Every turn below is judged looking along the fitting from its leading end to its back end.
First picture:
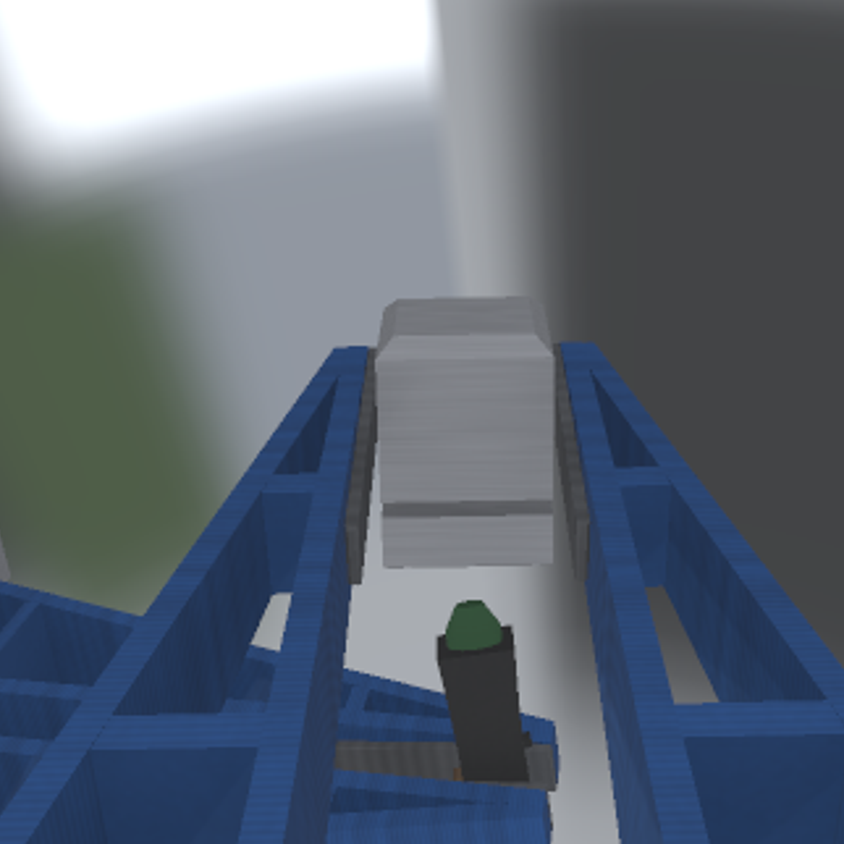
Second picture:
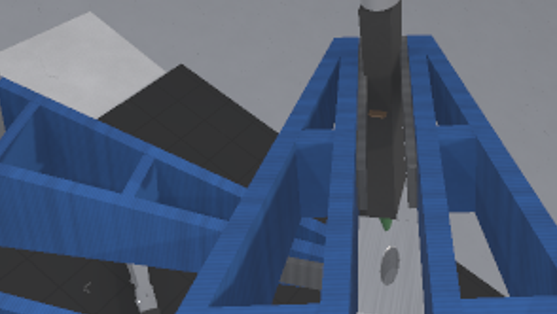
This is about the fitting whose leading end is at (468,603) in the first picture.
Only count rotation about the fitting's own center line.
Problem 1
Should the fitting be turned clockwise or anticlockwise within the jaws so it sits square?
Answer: clockwise
